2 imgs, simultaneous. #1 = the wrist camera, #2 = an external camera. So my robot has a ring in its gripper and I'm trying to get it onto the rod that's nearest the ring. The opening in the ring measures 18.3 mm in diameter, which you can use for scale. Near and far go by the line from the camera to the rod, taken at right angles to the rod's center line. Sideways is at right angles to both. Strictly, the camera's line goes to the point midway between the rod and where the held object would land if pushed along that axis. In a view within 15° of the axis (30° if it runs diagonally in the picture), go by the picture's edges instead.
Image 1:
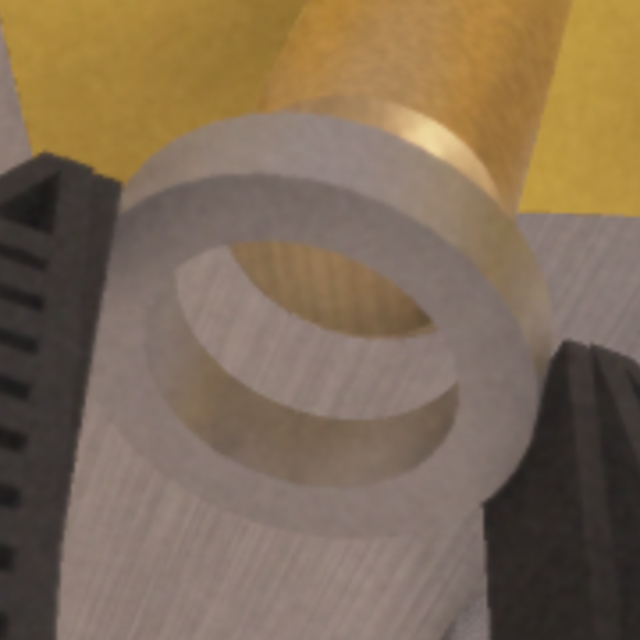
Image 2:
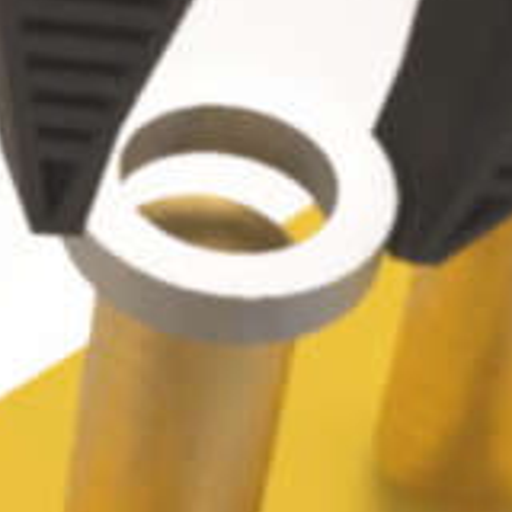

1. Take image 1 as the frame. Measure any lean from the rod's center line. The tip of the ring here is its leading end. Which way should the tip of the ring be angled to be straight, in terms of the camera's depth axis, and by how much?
Away from the camera, 2°
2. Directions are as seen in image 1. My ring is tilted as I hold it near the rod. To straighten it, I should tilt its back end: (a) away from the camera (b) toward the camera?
b
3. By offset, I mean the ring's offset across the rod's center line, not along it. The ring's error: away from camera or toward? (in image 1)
Away from the camera.
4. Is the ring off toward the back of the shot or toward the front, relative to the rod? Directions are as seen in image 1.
Toward the back
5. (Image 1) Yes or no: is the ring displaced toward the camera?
No
